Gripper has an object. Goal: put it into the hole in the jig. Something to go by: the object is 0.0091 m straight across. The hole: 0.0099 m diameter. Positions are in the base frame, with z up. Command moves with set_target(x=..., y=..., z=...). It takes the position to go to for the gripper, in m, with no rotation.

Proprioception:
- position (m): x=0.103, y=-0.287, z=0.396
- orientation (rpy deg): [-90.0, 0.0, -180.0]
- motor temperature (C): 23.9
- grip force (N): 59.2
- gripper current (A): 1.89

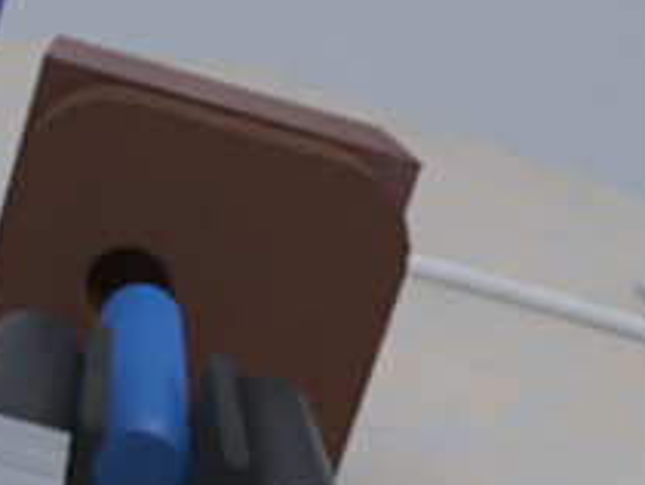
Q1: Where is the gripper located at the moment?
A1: x=0.103, y=-0.287, z=0.396
